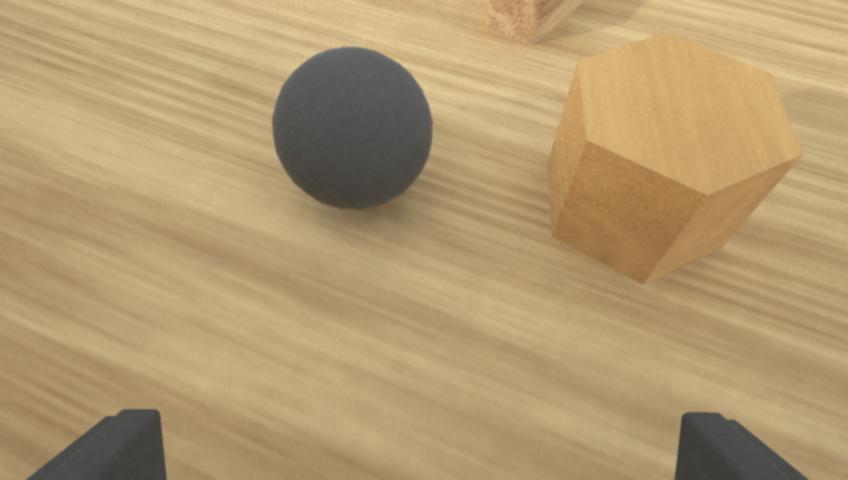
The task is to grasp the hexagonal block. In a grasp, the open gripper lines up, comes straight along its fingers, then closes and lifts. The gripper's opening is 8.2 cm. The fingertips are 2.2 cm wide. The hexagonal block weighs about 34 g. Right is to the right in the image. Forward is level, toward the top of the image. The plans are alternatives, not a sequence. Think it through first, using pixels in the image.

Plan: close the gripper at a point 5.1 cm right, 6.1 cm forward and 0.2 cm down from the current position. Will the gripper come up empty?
Open fingertips: (463, 190) and (821, 192)
Their height above the table: 1.9 cm
Way in: clear.
The fingers overlap it by 2.1 cm from their tips.
Width at the pads: 4.3 cm
Once gripped, the pads press on it head-on.
Weight: about 34 g
Center of mass: (653, 159)
The pads can hold that.
Answer: No

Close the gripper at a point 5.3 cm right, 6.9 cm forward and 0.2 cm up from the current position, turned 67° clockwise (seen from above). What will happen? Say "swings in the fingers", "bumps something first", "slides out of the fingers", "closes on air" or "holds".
Open fingertips: (557, 48) and (777, 299)
Their height above the table: 2.3 cm
Way in: clear.
The fingers overlap it by 2.3 cm from their tips.
Width at the pads: 4.2 cm
Once gripped, the pads press on it head-on.
Weight: about 34 g
Center of mass: (653, 159)
The pads can hold that.
Answer: holds
